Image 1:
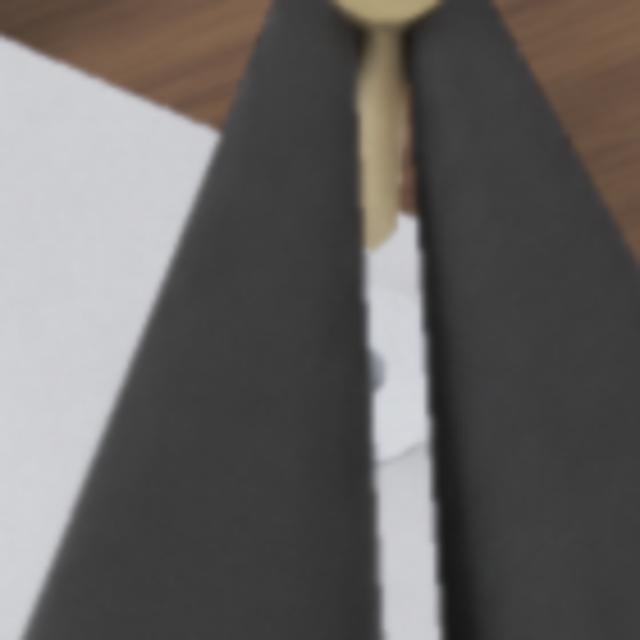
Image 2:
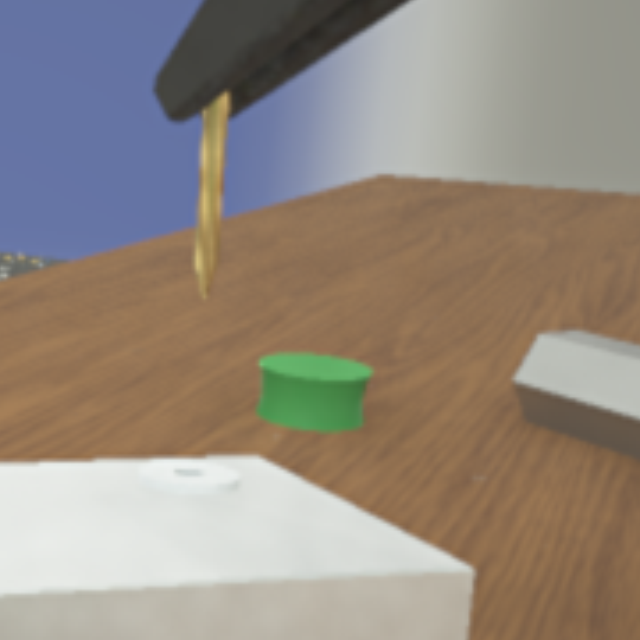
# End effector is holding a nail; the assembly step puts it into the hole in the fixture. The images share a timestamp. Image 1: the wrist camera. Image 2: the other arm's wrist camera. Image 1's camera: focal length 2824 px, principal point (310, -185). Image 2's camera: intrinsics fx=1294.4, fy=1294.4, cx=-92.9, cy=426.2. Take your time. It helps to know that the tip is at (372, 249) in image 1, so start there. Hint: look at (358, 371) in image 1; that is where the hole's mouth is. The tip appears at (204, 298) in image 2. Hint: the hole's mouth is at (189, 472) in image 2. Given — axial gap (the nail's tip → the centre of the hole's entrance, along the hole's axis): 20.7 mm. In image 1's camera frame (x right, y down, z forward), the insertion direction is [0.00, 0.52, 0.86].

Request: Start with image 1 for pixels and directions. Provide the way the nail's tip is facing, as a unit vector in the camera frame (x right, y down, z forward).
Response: [0.00, 0.52, 0.86]
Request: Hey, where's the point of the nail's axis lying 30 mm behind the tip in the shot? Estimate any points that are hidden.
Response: (384, 10)
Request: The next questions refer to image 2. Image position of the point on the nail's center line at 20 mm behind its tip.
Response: (215, 121)
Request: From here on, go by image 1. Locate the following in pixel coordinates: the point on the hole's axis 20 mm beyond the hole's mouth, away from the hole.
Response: (363, 250)
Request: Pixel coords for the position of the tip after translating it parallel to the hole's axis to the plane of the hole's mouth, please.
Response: (366, 375)
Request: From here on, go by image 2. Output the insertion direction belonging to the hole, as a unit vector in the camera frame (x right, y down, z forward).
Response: [-0.01, 0.98, 0.21]
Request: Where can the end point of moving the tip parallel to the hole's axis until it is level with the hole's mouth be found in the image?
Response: (193, 472)
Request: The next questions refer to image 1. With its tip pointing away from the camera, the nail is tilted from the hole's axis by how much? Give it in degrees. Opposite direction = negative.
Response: 0.0
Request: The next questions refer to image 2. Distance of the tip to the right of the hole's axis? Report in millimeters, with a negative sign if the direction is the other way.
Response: 0.5
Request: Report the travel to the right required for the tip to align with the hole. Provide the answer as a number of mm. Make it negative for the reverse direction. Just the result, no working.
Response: -0.5
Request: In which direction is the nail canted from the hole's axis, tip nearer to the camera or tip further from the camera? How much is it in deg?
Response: 0.0°
